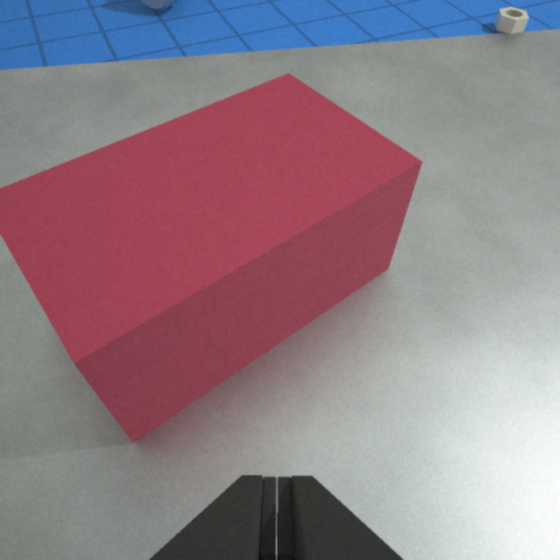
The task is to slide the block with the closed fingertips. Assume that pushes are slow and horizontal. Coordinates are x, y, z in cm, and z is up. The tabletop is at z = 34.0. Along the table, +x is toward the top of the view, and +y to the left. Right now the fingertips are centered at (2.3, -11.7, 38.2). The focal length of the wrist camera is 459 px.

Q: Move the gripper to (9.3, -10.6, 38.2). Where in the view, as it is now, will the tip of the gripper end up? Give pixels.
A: (233, 227)

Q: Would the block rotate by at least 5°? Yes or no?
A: No
